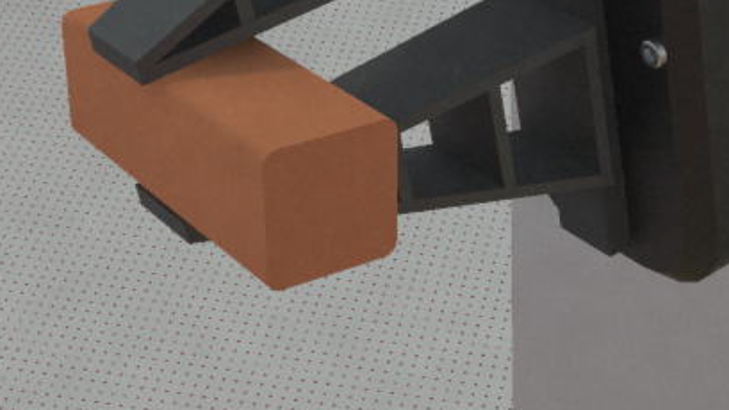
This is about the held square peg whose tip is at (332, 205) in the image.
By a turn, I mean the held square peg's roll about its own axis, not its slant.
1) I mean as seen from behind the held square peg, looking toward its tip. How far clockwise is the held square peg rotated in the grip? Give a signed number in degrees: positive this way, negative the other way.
-12
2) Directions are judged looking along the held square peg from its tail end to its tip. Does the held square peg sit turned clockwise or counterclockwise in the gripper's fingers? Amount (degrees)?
12° counterclockwise
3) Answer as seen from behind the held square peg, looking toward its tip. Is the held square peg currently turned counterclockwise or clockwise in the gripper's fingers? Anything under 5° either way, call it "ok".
Counterclockwise
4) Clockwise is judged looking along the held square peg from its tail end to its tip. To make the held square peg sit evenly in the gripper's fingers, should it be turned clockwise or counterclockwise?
Clockwise
